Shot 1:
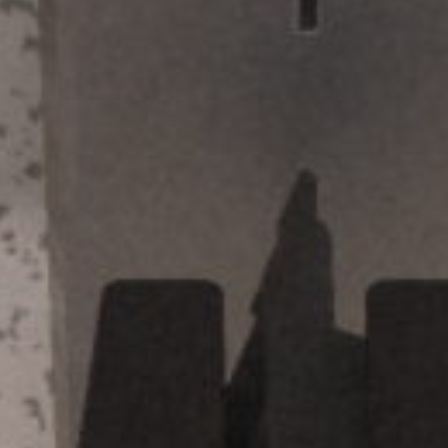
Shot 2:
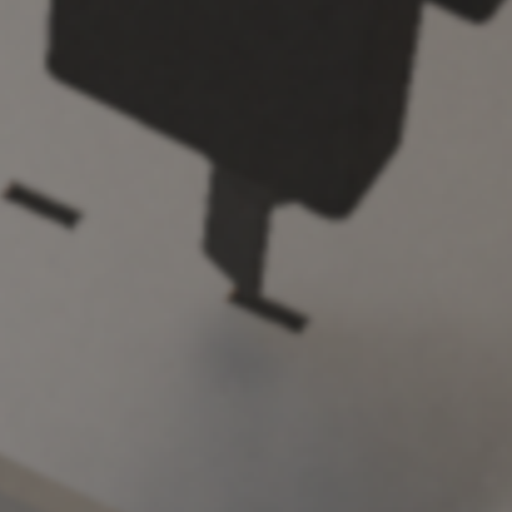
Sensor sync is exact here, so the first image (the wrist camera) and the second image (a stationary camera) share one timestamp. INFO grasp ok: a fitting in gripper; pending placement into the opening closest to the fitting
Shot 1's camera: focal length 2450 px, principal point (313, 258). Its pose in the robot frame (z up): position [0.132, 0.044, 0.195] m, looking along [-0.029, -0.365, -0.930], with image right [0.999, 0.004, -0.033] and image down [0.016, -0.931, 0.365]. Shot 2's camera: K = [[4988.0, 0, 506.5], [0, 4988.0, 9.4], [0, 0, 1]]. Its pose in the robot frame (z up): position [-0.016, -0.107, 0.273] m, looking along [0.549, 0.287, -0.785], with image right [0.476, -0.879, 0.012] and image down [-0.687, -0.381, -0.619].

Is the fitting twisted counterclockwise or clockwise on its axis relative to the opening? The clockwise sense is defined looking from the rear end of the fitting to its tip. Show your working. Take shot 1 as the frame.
Across its tip, its midline runs from (289, 194) to (301, 198)
Matched to the opening, that would run from (288, 196) to (302, 196)
So it's rolled about 21° clockwise
Final answer: Clockwise
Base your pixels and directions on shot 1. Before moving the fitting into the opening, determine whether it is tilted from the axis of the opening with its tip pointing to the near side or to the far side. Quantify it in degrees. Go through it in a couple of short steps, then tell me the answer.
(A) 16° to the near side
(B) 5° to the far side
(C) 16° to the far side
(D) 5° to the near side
Tip at (295, 196)
30 mm back along its center line: (295, 413)
If it were straight, that would be at (275, 371)
The difference has a component of 40.3 px to the far side
At about 15.51 px/mm, that's 40.3 / 15.51 = 2.6 mm
Its rear end leans asin(2.6 / 30) = 5° that way, so its tip points to the near side
Final answer: D
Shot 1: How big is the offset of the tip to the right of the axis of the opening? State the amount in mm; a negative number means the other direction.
-0.8
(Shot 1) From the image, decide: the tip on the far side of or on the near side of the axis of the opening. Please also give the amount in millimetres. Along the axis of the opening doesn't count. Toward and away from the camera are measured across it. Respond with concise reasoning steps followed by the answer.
Shot 1: tip at (295, 196), opening at (306, 209)
Shot 2: tip at (231, 273), opening at (268, 308)
Let g be the gap along the axis, d the offset away from shot 1's camera, and s the offset to the right in shot 1
s ≈ -0.8 mm
In shot 1 it looks -0.8 mm out along the axis: 0.35 g + 0.94 d + 0.01 s = -0.8
In shot 2 it looks 2.1 mm out along the axis: 0.57 g - 0.5 d + 0.65 s = 2.1
Solving: g = 2.9 mm, d = -1.9 mm
Final answer: 1.9 mm to the near side
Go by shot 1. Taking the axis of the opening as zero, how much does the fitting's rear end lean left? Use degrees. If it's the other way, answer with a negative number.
-3
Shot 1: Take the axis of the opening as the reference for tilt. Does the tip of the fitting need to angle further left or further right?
Further right
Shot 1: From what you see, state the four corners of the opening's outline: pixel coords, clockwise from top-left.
(297, 176), (315, 177), (315, 241), (296, 241)
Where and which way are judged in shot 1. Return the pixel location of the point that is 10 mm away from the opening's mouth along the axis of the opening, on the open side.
(300, 260)
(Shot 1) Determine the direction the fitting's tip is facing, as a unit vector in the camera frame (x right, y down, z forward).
[-0.01, -0.45, 0.89]
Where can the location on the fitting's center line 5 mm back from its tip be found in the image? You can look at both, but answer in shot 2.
(237, 224)
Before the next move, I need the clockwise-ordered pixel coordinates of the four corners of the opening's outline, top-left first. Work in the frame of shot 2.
(238, 283), (310, 316), (299, 332), (226, 299)
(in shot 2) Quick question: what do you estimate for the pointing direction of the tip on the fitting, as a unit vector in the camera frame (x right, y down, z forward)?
[-0.11, 0.61, 0.79]
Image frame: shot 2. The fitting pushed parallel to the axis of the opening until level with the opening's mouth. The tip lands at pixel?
(232, 302)
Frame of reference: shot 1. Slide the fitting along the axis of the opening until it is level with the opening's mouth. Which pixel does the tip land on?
(297, 182)
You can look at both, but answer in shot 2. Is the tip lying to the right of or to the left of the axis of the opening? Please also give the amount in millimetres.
2.1 mm left
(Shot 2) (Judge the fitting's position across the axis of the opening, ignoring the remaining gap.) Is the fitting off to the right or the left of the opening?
It's off to the left.
